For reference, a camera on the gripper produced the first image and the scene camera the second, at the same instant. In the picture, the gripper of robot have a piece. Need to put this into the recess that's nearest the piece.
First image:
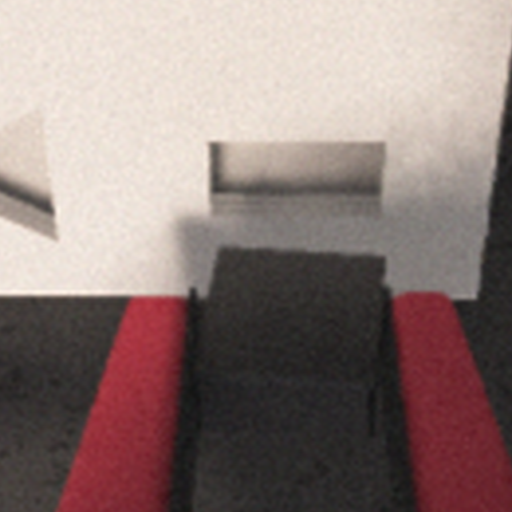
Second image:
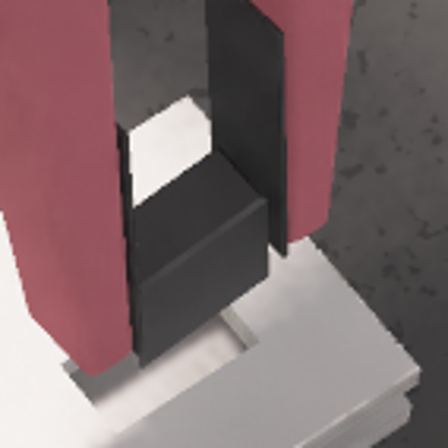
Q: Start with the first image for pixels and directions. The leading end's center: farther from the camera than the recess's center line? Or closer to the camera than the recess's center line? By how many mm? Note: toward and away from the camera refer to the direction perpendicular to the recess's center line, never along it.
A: farther, 1.8 mm
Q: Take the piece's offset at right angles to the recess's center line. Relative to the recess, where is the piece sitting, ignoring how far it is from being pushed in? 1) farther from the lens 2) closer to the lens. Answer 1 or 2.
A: 1
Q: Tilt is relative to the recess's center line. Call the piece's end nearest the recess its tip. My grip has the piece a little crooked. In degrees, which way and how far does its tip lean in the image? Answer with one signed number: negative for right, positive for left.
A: -6°
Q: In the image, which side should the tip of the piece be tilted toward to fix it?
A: Left
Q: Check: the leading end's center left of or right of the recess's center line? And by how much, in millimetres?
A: right, 0.5 mm
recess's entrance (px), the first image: (296, 180)
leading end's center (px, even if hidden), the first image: (302, 277)
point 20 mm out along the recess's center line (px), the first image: (298, 286)
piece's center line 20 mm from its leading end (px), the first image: (285, 398)
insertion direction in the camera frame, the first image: [-0.02, -0.71, 0.71]
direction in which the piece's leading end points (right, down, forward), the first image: [0.09, -0.70, 0.71]
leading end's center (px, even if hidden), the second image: (181, 298)
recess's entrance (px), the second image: (160, 352)
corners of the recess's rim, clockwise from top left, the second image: (59, 364), (203, 273), (260, 341), (115, 434)
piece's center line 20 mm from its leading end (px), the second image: (177, 225)
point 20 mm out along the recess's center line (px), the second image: (170, 274)
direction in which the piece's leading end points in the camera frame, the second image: [0.10, 0.43, 0.90]
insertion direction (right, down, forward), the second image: [0.01, 0.48, 0.88]
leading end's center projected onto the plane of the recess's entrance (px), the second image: (172, 361)
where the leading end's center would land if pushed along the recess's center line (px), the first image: (300, 191)
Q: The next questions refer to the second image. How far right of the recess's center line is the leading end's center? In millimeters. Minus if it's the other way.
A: 1.6
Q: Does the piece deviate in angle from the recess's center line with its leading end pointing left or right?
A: right
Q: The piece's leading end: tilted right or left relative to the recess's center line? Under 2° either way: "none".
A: right
